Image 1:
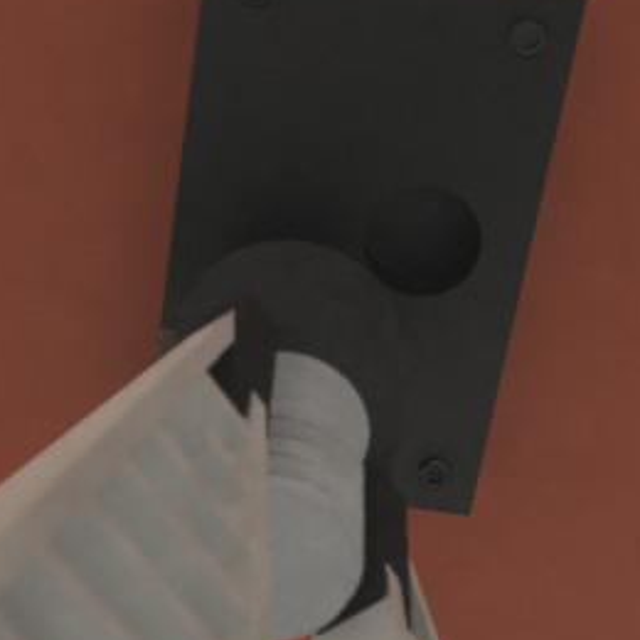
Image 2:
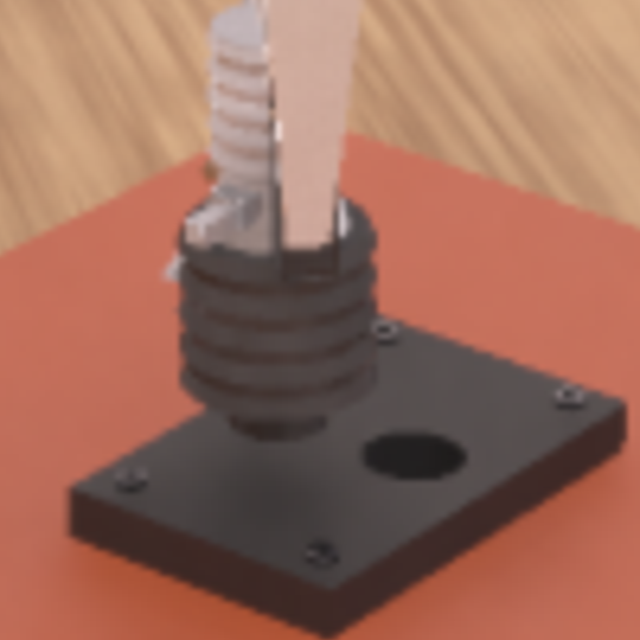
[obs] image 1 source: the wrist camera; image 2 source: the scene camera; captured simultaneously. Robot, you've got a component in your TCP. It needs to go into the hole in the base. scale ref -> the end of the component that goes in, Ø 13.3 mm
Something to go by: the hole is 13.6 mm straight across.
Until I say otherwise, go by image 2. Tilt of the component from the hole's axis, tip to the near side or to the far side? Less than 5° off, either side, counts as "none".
none
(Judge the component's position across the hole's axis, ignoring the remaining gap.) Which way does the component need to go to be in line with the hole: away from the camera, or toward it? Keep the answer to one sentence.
It needs to go away from the camera.
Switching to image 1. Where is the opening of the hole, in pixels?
(422, 241)
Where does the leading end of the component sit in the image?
(291, 325)
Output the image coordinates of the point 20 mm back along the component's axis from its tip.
(284, 401)
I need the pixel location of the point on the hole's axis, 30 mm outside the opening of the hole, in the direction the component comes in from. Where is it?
(443, 343)
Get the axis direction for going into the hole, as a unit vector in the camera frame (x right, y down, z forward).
[-0.10, -0.47, 0.88]
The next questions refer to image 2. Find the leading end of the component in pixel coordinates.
(279, 419)
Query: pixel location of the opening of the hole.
(413, 456)
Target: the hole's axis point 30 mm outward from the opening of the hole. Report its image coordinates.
(424, 240)
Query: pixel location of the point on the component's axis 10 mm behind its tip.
(278, 347)
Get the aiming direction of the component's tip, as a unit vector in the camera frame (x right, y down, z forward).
[0.01, 0.86, 0.51]
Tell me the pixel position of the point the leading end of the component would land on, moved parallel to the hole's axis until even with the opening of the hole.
(277, 453)
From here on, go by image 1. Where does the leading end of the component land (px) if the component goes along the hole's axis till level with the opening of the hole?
(291, 309)
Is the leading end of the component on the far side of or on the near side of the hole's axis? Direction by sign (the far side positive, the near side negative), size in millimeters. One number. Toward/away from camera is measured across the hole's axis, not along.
7
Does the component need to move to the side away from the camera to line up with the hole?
No
